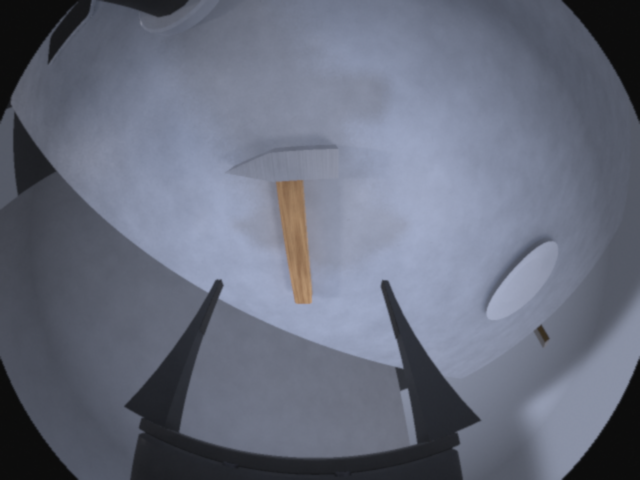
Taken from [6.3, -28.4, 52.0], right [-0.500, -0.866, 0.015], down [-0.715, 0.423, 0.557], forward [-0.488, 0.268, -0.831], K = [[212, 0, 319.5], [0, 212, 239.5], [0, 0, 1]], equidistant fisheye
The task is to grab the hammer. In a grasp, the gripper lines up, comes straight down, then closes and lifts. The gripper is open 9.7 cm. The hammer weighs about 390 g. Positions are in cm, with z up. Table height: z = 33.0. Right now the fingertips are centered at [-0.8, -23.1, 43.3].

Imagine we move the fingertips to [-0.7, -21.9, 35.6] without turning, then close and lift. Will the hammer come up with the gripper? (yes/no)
no
